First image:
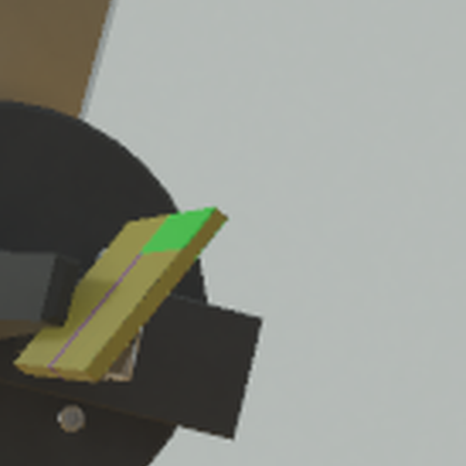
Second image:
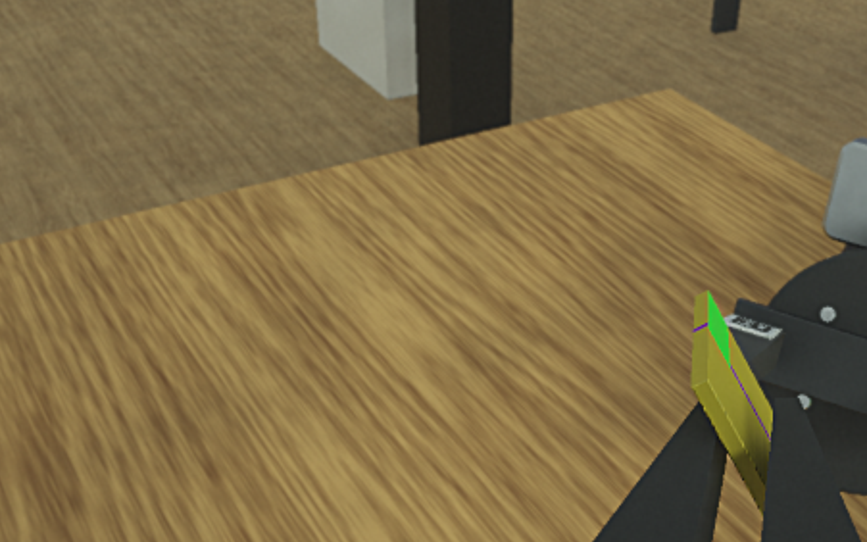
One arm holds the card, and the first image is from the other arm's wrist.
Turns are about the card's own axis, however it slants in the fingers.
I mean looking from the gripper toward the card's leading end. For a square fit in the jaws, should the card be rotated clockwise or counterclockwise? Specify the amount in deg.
clockwise, 25.8°

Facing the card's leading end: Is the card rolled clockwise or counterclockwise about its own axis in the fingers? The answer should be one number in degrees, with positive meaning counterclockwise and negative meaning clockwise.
-25.8

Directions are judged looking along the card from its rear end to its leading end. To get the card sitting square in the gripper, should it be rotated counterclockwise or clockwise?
clockwise

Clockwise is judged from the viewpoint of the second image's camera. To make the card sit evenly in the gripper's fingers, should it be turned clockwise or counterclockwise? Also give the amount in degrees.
clockwise, 25.8°
